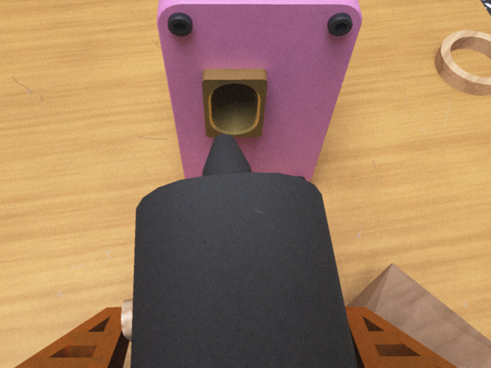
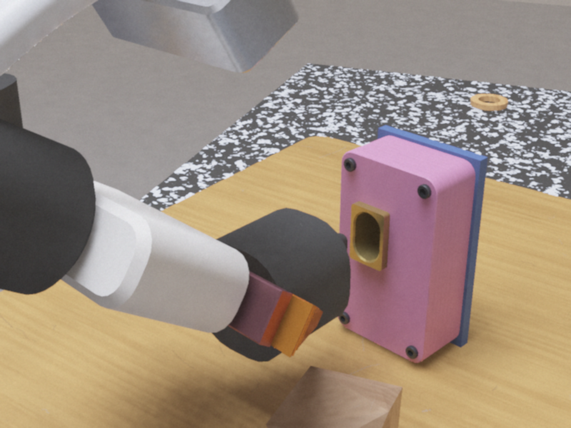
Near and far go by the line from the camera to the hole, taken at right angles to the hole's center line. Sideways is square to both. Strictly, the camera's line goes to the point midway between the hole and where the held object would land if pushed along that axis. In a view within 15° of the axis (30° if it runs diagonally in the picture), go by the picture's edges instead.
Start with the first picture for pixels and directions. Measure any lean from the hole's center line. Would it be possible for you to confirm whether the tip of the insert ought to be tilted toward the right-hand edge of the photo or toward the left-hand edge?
It ought to be tilted toward the right-hand edge.
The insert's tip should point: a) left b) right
b
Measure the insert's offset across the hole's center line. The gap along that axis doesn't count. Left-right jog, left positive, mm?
-3.0 mm
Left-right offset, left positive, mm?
3.0 mm
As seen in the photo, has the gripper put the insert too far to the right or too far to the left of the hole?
It has put it too far to the left.
